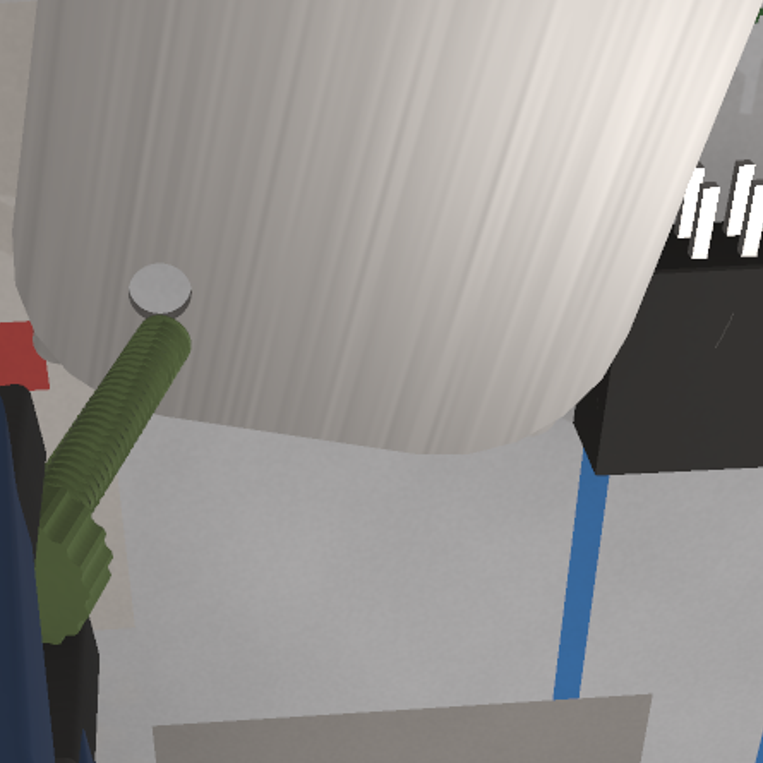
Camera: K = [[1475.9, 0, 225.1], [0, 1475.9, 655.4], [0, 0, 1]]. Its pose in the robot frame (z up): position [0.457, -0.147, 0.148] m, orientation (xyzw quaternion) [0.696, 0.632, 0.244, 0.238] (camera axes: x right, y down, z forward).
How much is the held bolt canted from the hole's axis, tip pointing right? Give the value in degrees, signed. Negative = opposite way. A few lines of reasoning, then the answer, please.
Tip at (165, 339)
20 mm back along its center line: (79, 472)
If it were straight, that would be at (167, 466)
The difference has a component of 88.7 px left
At about 13.37 px/mm, that's 88.7 / 13.37 = 6.6 mm
Its rear end leans asin(6.6 / 20) = 19° that way, so its tip points right
Answer: 19
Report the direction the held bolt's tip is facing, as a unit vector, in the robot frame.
[-0.03, 0.34, -0.94]
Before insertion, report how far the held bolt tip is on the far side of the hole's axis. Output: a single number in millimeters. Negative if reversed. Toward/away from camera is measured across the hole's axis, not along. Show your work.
Tip at (165, 339), hole at (160, 292)
Gap along the axis ≈ 14.0 mm
Pushed straight in, it lands at (163, 267)
Its miss has a component of 25.8 px to the near side
Scale that way ≈ 10.05 px/mm
Offset = 25.8 / 10.05 = 2.6 mm
Answer: -2.6
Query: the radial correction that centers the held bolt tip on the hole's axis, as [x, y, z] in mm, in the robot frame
[2.5, -0.6, 0.0]
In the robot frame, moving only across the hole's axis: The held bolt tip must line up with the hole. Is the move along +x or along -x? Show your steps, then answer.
Move right ≈ -0.4 mm, along [0.10, 1.00, 0.00]
Move to the far side ≈ 2.6 mm, along [1.00, -0.10, 0.00]
x: -0.4 × 0.1 + 2.6 × 1.0 = 2.6 mm
Answer: +x
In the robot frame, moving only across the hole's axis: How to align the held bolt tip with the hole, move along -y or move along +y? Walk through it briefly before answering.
Move right ≈ -0.4 mm, along [0.10, 1.00, 0.00]
Move to the far side ≈ 2.6 mm, along [1.00, -0.10, 0.00]
y: -0.4 × 1.0 + 2.6 × -0.1 = -0.7 mm
Answer: -y
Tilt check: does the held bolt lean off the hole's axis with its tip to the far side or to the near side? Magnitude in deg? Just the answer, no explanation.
near side, 3°
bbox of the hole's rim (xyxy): [128, 263, 191, 321]
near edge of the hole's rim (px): (159, 263)
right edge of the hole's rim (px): (191, 292)
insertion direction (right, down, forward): [-0.04, -0.64, 0.77]
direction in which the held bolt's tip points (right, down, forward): [0.30, -0.65, 0.70]
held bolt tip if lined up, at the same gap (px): (160, 366)
